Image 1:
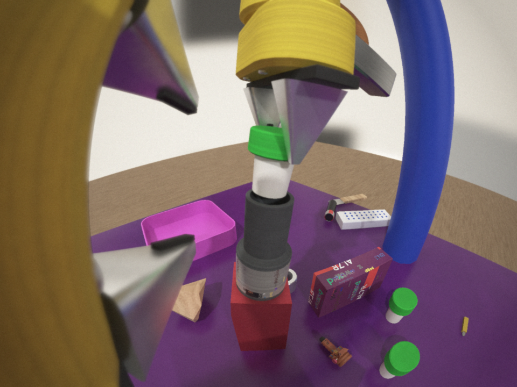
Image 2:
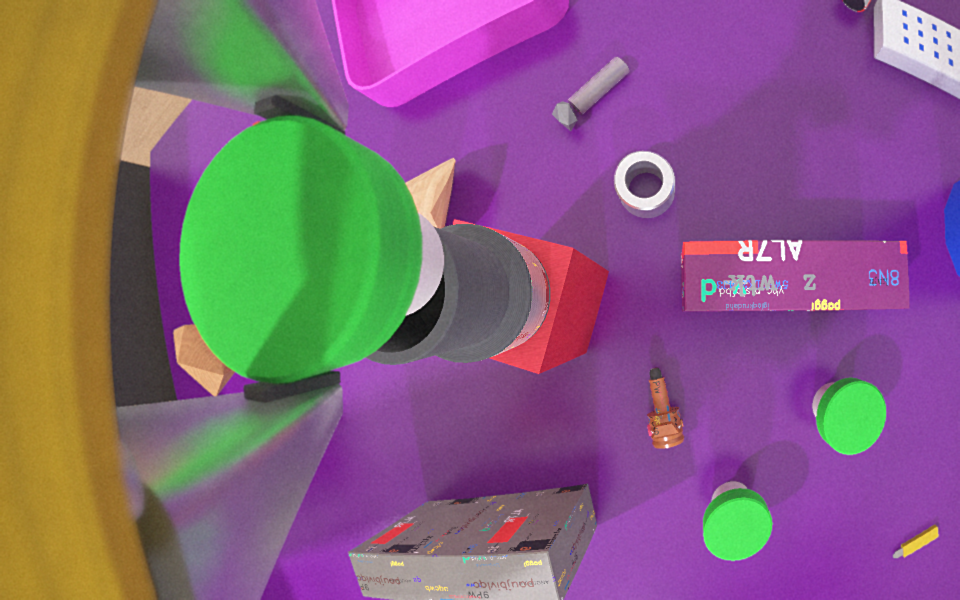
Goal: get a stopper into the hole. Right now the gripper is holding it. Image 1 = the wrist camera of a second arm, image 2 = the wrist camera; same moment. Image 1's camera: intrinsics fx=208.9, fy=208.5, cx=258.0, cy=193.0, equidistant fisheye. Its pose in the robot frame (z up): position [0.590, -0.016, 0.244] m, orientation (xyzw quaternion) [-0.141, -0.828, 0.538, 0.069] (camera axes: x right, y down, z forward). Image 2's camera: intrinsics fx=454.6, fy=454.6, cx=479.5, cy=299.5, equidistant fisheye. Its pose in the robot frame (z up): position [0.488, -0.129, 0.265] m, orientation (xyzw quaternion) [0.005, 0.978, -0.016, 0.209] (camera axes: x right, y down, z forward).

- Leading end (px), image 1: [269, 190]
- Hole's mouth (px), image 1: [270, 195]
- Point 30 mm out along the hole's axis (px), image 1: [274, 151]
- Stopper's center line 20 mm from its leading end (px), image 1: [274, 163]
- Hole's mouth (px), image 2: [387, 290]
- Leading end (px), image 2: [391, 261]
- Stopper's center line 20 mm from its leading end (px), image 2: [342, 256]
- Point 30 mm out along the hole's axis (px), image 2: [296, 286]
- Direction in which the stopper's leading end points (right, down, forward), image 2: [0.25, -0.03, 0.97]
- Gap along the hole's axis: 0.001 m
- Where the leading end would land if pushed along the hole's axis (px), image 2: [393, 261]
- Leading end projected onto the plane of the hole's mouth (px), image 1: [269, 191]

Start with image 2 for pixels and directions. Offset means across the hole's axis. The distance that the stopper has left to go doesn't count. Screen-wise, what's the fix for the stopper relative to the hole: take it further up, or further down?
Take it further down on the screen.

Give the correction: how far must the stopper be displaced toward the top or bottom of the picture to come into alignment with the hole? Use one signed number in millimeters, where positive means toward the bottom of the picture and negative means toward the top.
+6 mm

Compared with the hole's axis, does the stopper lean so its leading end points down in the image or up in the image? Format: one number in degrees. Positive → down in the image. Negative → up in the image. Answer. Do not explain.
-1

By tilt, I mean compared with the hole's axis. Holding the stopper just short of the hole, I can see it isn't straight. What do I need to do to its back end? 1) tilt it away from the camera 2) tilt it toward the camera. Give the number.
1

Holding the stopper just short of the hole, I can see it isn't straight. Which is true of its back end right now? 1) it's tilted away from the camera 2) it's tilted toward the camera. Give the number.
2

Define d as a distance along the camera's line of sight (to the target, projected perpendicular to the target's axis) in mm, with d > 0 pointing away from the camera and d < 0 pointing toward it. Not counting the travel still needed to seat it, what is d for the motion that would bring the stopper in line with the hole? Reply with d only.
1

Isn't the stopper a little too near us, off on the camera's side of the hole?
Yes
